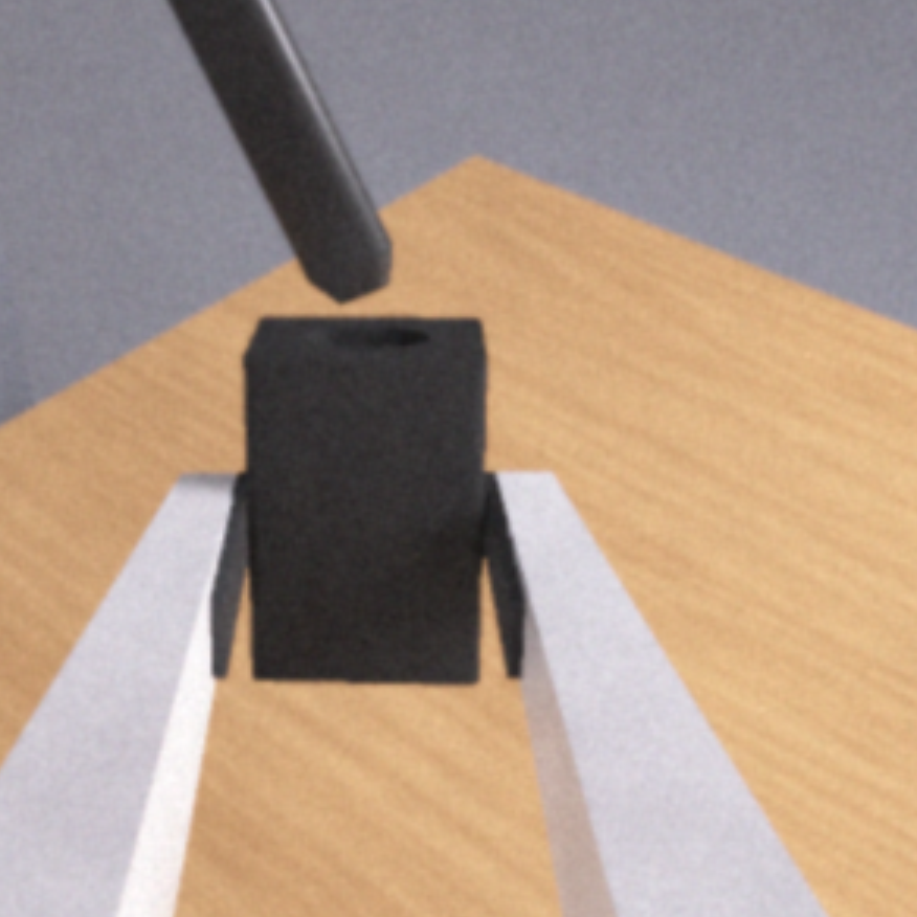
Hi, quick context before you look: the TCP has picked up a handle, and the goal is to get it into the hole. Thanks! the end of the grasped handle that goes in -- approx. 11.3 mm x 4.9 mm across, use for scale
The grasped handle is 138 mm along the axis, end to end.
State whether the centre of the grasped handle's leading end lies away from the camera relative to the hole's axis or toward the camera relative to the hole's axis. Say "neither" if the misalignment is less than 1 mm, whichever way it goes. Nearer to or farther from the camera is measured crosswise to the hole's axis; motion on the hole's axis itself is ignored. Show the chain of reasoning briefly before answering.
Leading end at [365, 294], hole at [367, 337]
Gap along the axis ≈ 6.7 mm
Pushed straight in, it lands at [365, 351]
Its miss has a component of 14.7 px toward the camera
Scale that way ≈ 2.16 px/mm
Offset = 14.7 / 2.16 = 6.8 mm
Final answer: Toward

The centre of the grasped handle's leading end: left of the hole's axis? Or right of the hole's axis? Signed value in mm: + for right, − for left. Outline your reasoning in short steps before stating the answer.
Leading end at [365, 294], hole at [367, 337]
Gap along the axis ≈ 6.7 mm
Pushed straight in, it lands at [365, 351]
Its miss has a component of 2.5 px left
Scale that way ≈ 8.57 px/mm
Offset = 2.5 / 8.57 = 0.3 mm
Final answer: -0.3

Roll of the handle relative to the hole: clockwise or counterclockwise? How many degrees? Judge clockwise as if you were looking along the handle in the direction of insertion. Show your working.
Across its leading end, its midline runs from [340, 303] to [389, 284]
Matched to the hole, that would run from [338, 306] to [392, 281]
So it's rolled about 21° clockwise
Final answer: 21° clockwise

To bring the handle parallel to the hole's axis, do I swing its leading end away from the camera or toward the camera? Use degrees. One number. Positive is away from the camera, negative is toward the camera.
+2
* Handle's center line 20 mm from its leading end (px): [285, 132]
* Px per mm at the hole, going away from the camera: 2.1
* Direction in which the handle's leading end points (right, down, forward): [0.44, 0.87, 0.23]
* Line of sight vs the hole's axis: 76°
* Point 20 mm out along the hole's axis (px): [367, 168]
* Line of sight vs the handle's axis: 81°
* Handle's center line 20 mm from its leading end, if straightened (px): [364, 114]
